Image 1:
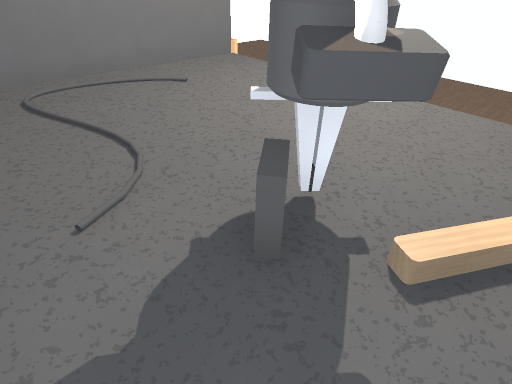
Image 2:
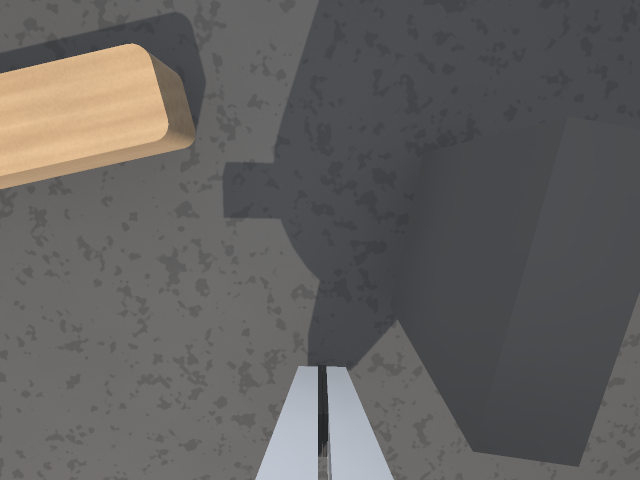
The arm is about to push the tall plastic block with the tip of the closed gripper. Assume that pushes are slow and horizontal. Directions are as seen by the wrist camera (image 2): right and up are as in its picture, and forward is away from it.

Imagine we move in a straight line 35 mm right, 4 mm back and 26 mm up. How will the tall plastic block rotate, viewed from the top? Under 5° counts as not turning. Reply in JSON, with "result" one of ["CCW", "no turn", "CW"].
{"result": "CCW"}

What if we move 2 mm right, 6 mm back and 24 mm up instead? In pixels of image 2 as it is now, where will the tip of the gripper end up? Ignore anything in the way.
(326, 312)
